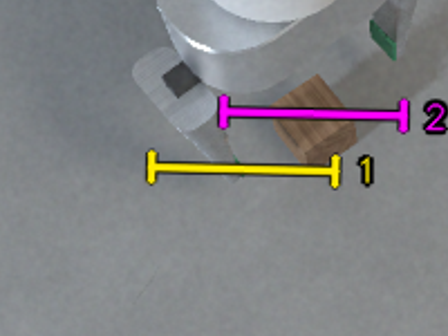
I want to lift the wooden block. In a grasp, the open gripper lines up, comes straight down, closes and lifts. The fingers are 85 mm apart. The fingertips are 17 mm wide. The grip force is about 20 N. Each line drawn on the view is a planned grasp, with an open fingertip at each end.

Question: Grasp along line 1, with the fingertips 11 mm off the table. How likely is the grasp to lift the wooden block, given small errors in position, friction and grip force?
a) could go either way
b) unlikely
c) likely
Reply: b
